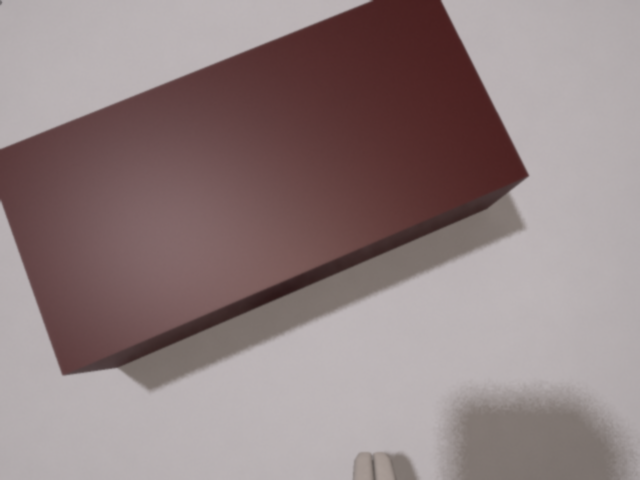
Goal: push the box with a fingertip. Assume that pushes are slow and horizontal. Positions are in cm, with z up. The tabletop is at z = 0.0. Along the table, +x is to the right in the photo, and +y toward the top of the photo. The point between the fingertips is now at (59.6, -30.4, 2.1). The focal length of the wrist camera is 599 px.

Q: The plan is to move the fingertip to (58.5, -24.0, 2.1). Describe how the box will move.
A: It slides, and turns counterclockwise by about 25° (seen from above).
